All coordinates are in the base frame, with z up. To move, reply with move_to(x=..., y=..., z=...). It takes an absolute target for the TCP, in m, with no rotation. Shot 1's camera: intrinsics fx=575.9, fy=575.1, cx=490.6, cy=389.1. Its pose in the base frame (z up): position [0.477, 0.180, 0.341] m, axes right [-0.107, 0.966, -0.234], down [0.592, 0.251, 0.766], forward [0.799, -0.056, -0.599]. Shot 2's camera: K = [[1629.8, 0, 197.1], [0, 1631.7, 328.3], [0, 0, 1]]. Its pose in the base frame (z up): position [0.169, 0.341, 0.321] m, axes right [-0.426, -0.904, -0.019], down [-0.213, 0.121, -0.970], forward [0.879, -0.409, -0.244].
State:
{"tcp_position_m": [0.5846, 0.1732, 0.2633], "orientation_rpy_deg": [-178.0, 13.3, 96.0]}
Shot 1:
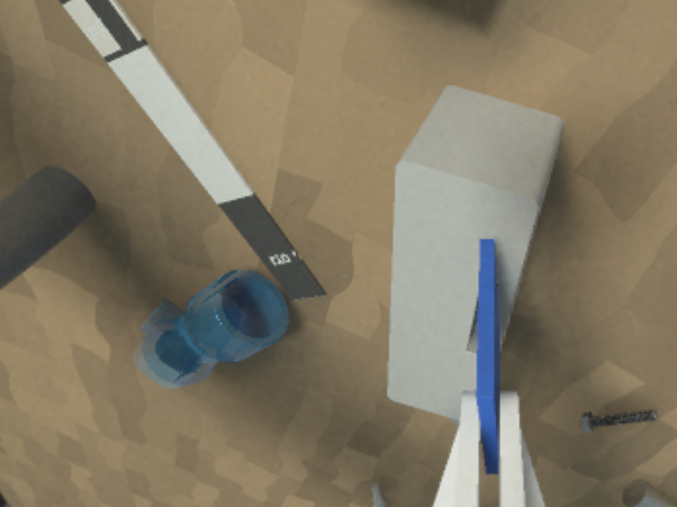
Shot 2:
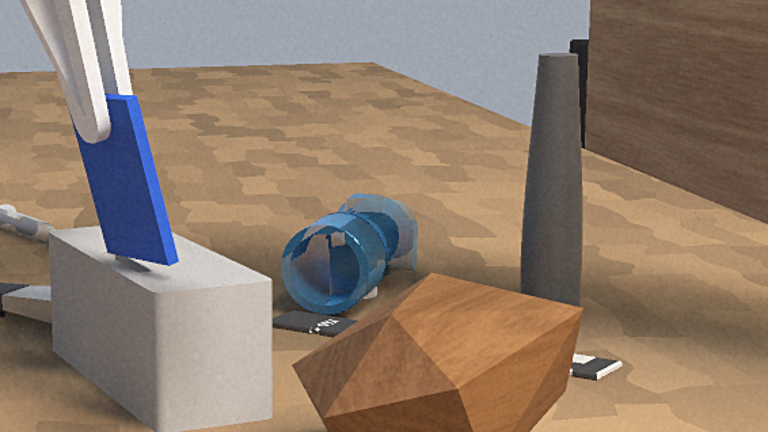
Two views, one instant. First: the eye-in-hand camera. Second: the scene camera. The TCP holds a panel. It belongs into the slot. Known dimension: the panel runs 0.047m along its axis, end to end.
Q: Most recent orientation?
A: [-178.0, 13.3, 96.0]

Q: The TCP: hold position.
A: move_to(x=0.5846, y=0.1732, z=0.2633)
